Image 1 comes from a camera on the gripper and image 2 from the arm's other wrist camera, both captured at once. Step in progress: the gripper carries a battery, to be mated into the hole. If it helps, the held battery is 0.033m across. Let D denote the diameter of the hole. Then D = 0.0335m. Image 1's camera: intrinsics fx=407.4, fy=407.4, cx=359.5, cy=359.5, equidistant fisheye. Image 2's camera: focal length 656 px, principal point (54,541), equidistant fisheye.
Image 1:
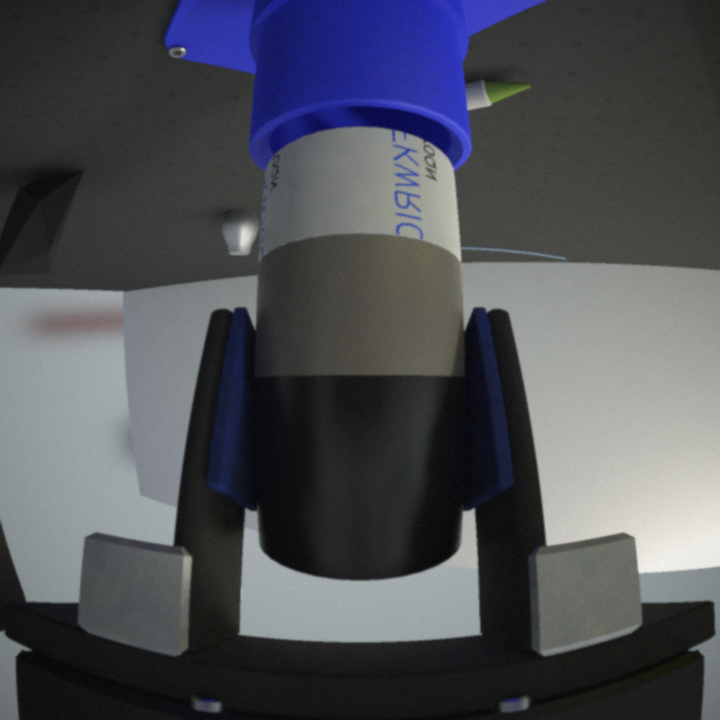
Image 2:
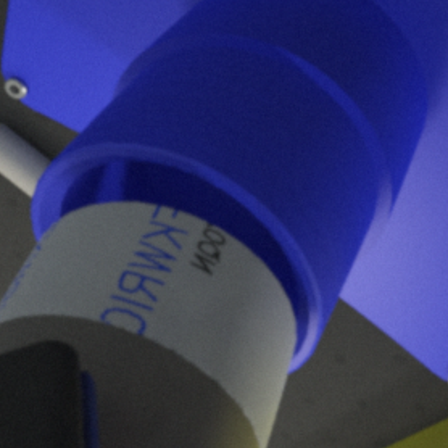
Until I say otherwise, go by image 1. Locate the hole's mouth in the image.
(360,156)

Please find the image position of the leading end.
(359,179)

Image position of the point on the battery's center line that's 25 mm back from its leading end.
(359,318)

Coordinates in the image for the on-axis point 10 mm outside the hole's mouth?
(360,206)

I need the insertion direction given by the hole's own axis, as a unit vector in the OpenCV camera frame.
[-0.01, -1.00, -0.09]

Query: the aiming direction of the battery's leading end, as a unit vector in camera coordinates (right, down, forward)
[0.00, -1.00, 0.07]

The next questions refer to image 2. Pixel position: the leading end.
(160,309)

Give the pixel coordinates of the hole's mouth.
(167,278)

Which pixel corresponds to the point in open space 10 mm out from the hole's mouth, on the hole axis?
(129,334)

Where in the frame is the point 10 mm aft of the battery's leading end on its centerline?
(132,372)

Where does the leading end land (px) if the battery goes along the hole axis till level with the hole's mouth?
(180,279)

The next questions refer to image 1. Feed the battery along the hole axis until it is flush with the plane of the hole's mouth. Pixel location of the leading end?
(359,151)

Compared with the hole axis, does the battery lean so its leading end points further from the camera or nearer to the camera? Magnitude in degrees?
9.2 degrees further

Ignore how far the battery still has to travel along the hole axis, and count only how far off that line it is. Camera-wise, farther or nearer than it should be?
Nearer

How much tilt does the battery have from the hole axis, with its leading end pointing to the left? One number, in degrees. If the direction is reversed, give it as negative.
-0.5

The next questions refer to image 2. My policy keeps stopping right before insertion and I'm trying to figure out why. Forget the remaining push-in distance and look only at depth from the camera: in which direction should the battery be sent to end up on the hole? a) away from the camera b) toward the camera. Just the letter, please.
a

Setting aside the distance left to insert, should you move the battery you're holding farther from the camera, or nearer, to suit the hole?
Farther
